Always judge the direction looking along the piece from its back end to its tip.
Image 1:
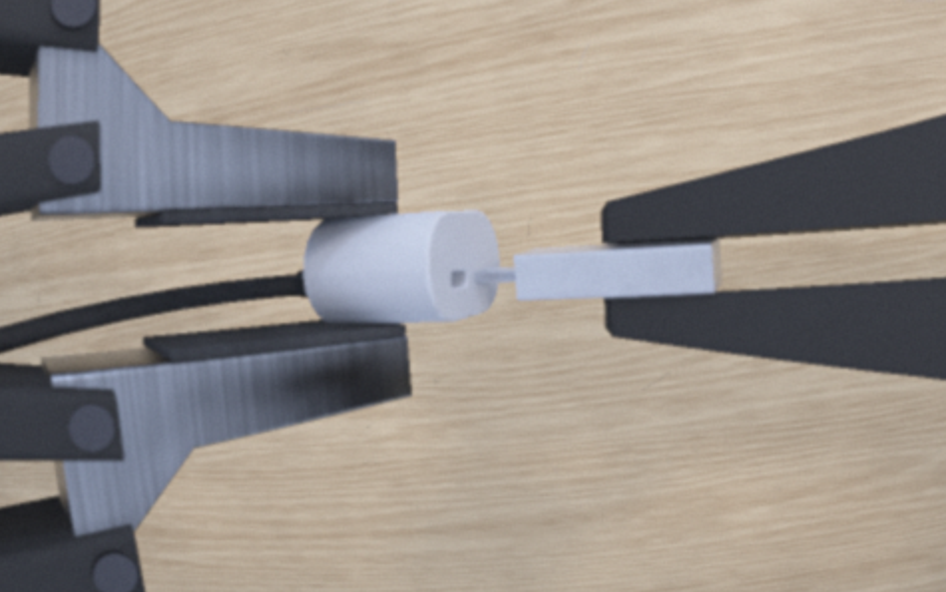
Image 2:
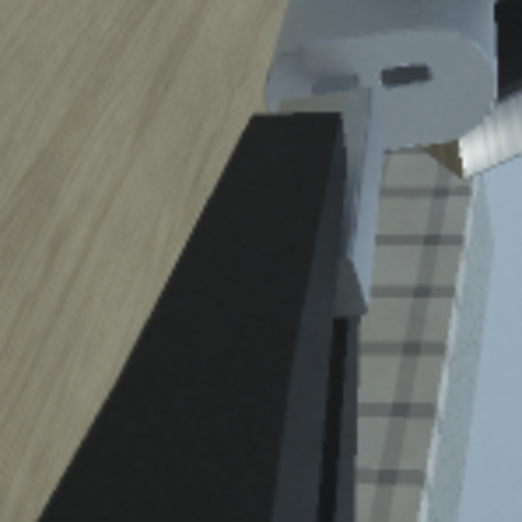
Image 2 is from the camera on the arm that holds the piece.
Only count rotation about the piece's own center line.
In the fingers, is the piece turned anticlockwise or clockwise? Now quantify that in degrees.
8 deg anticlockwise
